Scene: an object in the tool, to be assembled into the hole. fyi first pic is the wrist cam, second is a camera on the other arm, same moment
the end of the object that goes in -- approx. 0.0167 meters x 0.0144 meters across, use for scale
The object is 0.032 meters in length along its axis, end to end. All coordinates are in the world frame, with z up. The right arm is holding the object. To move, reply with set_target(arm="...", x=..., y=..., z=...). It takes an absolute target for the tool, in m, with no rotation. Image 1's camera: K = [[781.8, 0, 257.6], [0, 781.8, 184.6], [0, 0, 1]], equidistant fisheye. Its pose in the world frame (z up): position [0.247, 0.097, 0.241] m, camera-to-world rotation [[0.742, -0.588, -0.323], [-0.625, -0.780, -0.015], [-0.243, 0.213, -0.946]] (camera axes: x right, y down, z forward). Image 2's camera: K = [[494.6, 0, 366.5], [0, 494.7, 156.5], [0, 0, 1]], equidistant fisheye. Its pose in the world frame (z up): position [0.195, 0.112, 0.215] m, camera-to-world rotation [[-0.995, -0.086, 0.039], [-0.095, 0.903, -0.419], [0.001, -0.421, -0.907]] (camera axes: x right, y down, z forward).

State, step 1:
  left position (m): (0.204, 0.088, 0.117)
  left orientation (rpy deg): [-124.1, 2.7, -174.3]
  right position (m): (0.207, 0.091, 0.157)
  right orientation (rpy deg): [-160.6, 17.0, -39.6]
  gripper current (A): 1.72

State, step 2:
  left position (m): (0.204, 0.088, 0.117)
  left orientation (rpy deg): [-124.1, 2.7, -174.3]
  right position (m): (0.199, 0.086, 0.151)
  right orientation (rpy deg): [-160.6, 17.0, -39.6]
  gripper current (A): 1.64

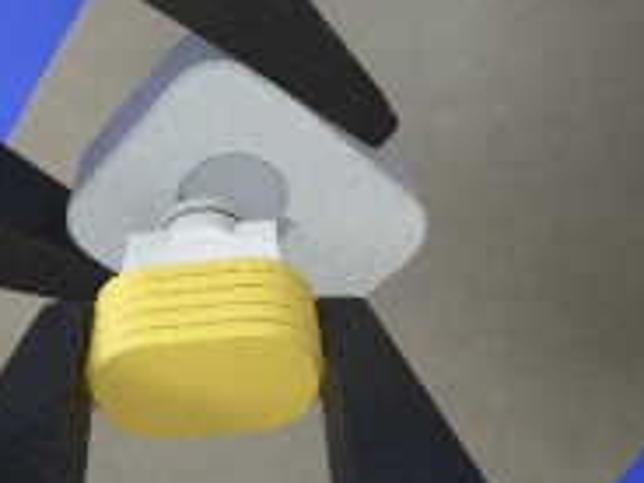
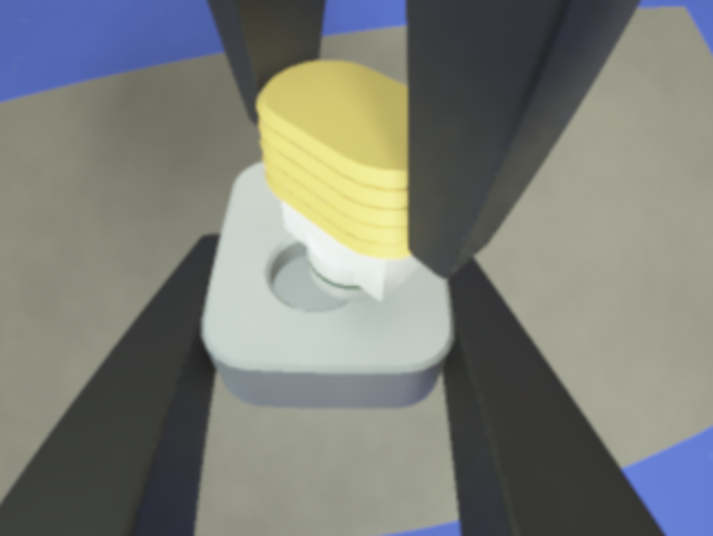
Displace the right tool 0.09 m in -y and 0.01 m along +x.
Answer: set_target(arm="right", x=0.209, y=-0.004, z=0.151)
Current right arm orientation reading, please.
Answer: [-160.6, 17.0, -39.6]
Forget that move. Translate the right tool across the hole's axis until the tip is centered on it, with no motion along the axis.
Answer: set_target(arm="right", x=0.205, y=0.086, z=0.151)
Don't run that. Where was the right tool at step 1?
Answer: (0.207, 0.091, 0.157)
